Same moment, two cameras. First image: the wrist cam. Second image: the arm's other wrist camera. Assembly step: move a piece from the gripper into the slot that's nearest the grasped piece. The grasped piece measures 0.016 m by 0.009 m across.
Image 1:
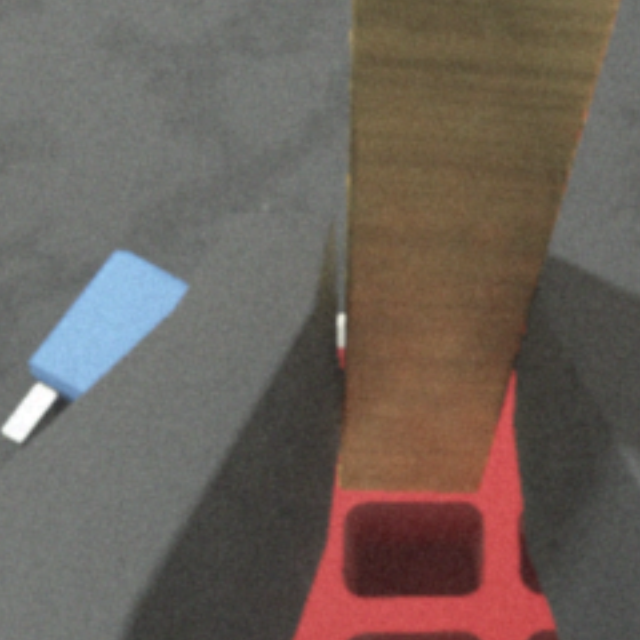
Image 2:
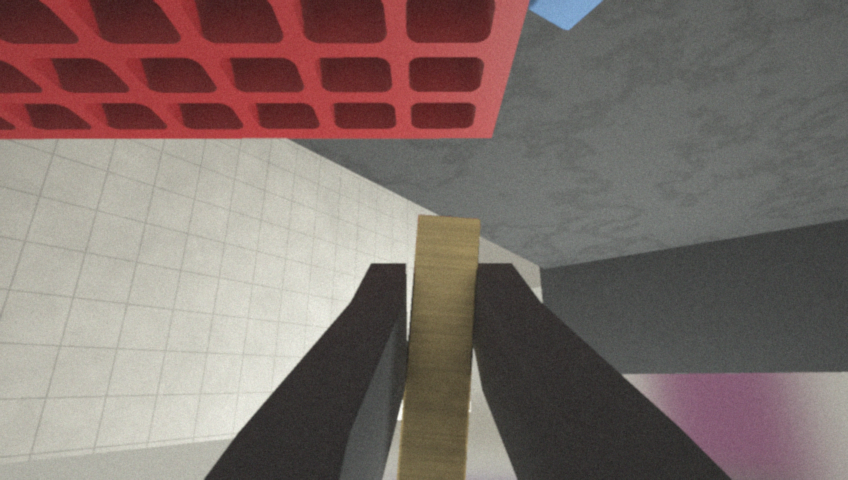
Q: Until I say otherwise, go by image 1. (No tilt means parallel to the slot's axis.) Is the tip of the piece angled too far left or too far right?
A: Too far left
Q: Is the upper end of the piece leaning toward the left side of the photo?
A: No
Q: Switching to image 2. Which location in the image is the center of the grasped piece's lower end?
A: (448, 220)
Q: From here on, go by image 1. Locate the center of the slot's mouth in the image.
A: (414, 548)
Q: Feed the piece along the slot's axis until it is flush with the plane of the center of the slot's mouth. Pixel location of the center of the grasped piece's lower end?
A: (414, 539)
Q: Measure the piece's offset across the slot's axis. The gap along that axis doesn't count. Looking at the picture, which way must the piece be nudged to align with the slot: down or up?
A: Down
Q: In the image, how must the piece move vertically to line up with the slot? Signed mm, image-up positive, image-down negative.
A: -1 mm
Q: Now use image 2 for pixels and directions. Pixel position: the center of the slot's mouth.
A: (445, 75)
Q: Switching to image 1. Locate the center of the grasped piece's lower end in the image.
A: (410, 456)
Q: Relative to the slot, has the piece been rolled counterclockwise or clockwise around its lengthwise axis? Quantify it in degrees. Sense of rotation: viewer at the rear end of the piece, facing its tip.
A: 0°
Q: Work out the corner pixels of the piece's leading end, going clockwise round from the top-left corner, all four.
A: (341, 419), (478, 424), (480, 494), (338, 490)
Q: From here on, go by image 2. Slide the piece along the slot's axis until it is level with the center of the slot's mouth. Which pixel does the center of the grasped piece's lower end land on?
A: (445, 78)
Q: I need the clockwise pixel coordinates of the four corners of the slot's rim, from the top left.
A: (407, 57), (486, 56), (479, 92), (409, 92)
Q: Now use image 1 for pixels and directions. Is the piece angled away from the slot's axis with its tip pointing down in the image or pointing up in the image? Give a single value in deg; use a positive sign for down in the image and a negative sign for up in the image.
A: +10
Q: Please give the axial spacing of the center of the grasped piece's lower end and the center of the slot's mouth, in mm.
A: 45 mm
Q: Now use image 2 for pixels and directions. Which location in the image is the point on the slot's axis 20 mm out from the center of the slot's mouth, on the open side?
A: (446, 134)
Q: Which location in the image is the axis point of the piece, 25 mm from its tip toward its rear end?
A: (441, 316)
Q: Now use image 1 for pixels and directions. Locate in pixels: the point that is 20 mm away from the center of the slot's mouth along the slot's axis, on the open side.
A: (412, 518)
